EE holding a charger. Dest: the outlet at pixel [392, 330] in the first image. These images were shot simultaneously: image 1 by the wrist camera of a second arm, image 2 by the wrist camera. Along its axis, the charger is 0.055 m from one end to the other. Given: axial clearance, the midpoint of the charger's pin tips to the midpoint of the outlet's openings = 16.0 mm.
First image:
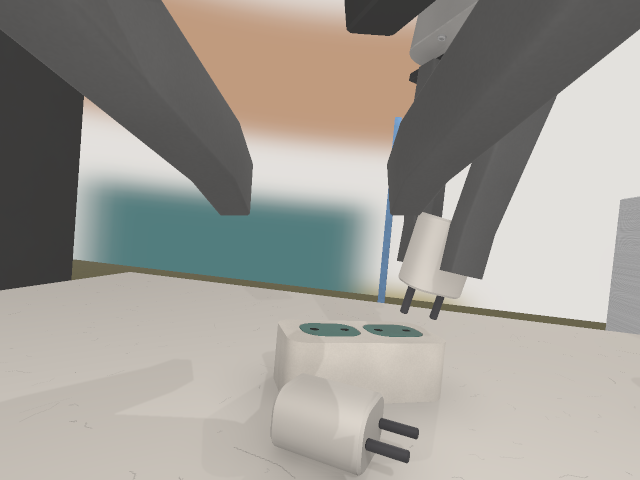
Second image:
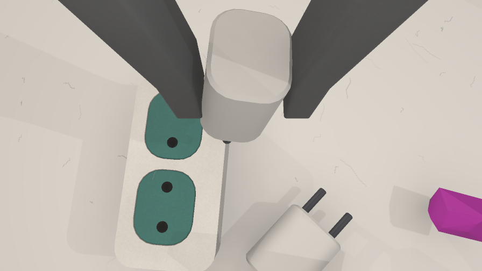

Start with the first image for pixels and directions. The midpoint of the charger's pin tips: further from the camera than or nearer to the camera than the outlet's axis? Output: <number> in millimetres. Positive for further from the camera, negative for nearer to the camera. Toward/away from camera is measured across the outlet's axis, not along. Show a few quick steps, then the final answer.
The first image: tip at [418, 315], outlet at [392, 330]
The second image: tip at [228, 120], outlet at [174, 124]
Let g be the gap along the axis, d the offset away from the first image's camera, and s the offset to the right in the first image
s ≈ 13.9 mm
In the first image it looks 9.7 mm out along the axis: 0.97 g + 0.24 d - 0.01 s = 9.7
In the second image it looks -14.6 mm out along the axis: 0.3 g + 0.93 d + 0.23 s = -14.6
Solving: g = 16.2 mm, d = -24.4 mm
Final answer: -24.4
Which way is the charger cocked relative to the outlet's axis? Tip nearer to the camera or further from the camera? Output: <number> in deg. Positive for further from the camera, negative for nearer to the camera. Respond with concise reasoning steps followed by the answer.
If it were straight, the charger would be seen about 79° from end-on
It's seen about 76° from end-on
Its top leans 79 - 76 = 3° nearer to the camera, so its tip points further from the camera
Final answer: 3
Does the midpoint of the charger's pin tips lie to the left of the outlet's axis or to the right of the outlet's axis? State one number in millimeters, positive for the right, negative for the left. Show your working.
Tip at [418, 315], outlet at [392, 330]
Gap along the axis ≈ 16.0 mm
Pushed straight in, it lands at [415, 344]
Its miss has a component of 24.2 px to the right
Scale that way ≈ 1.74 px/mm
Offset = 24.2 / 1.74 = 13.9 mm
Final answer: 13.9
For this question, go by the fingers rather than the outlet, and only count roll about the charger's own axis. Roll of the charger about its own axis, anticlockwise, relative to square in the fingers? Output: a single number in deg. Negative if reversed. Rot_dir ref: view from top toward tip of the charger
-4
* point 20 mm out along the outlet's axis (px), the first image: [395, 298]
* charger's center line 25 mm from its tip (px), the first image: [432, 273]
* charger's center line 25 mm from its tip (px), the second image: [236, 96]
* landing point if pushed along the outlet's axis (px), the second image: [229, 127]
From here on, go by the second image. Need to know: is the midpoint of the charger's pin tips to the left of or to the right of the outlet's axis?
right
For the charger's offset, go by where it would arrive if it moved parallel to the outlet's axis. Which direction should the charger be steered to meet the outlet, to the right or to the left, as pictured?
It should be steered to the left.
